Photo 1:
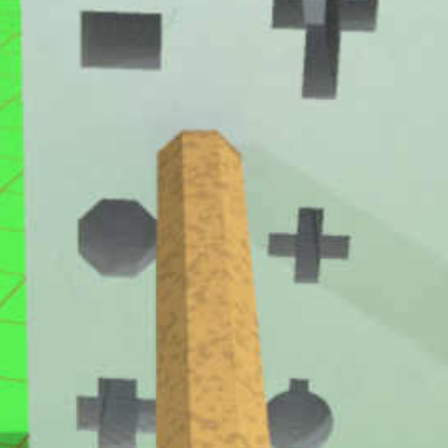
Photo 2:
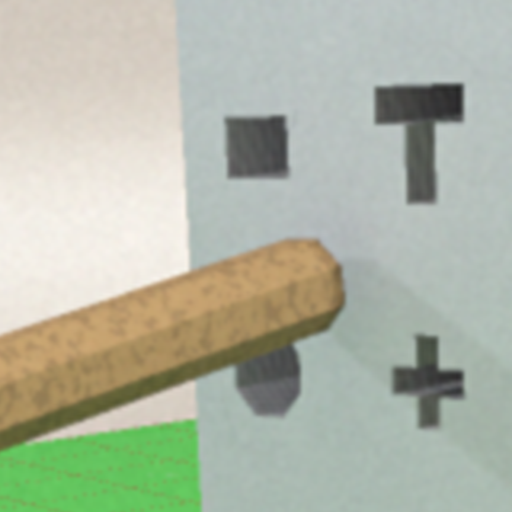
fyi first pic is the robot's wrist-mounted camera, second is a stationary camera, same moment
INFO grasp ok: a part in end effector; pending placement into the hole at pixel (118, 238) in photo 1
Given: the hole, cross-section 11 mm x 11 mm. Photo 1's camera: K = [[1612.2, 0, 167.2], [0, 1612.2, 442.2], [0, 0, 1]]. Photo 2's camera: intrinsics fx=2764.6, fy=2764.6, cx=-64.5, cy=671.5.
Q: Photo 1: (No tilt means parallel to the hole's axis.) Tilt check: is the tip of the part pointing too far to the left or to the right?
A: left
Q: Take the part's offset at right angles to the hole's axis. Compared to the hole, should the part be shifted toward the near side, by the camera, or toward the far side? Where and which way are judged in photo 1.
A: Toward the far side, 12.3 mm.
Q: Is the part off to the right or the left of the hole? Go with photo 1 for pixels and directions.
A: It's off to the right.
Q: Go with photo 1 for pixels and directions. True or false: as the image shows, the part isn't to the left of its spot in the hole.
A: True
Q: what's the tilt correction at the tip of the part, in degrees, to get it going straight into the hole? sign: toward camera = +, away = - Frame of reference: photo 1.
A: -6°
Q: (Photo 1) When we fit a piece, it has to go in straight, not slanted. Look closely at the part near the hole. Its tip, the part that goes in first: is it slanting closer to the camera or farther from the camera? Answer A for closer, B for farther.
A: A
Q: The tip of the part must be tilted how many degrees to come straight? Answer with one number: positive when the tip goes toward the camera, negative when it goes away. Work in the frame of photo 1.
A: -6°
